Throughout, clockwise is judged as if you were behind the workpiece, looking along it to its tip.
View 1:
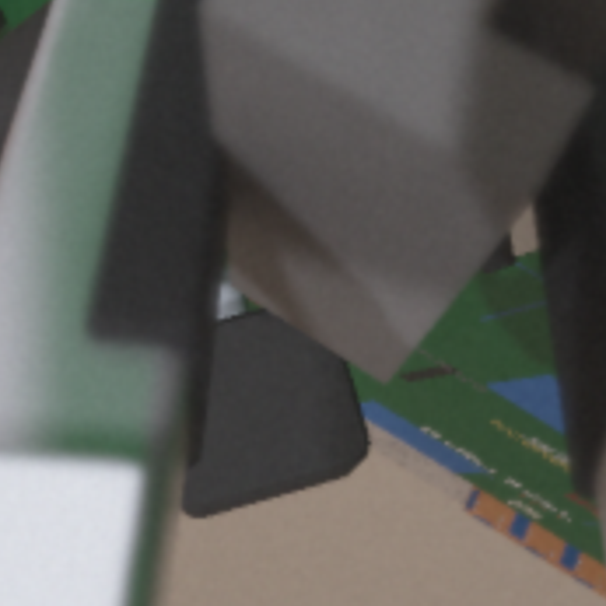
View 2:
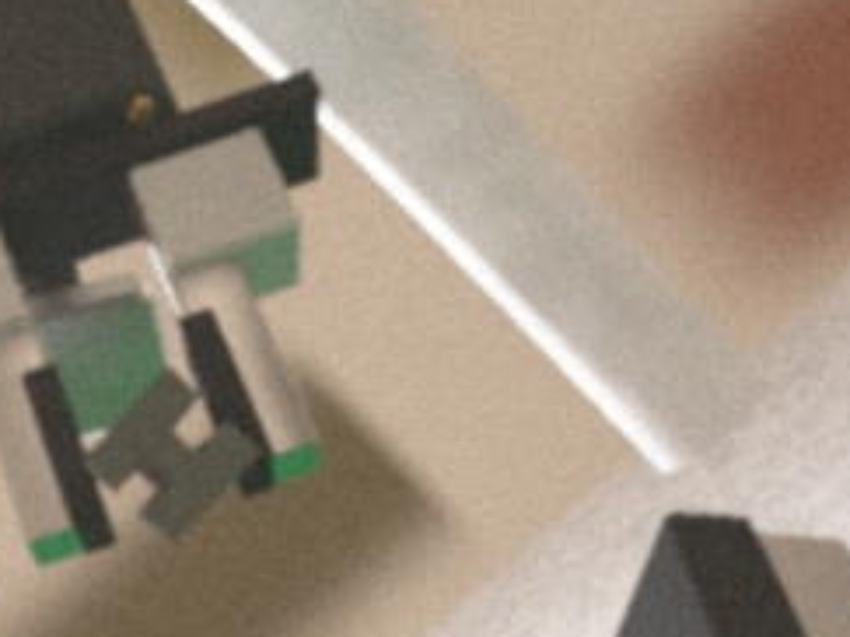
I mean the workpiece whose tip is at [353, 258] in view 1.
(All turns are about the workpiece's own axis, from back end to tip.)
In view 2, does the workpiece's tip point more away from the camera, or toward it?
Toward
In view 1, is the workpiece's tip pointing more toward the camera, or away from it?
Away
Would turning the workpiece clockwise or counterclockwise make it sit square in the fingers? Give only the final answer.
Counterclockwise
